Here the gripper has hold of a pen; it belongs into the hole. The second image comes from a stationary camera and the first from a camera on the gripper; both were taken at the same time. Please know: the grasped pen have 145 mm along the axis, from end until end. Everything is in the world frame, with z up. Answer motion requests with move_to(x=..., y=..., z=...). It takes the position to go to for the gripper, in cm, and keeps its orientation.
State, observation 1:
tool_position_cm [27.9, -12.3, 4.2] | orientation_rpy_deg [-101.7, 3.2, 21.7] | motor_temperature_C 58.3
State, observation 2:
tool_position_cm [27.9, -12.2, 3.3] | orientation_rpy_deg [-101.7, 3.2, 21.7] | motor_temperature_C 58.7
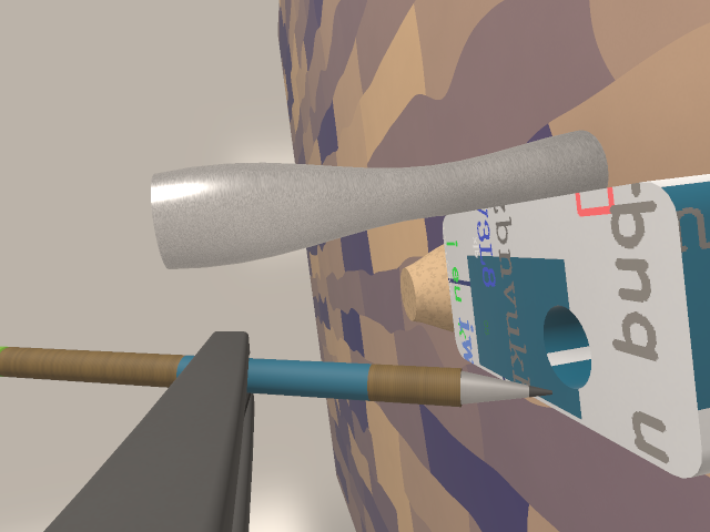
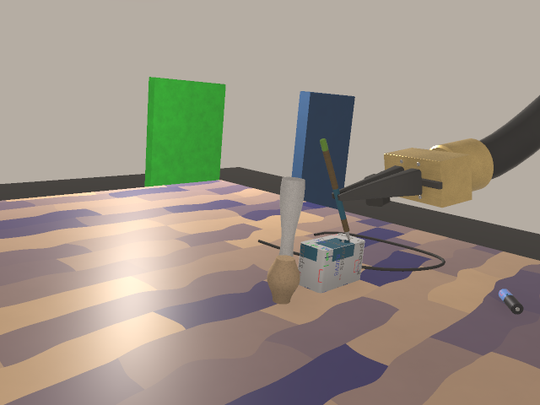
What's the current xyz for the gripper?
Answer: [27.9, -12.2, 3.3]
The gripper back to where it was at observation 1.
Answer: move_to(x=27.9, y=-12.3, z=4.2)
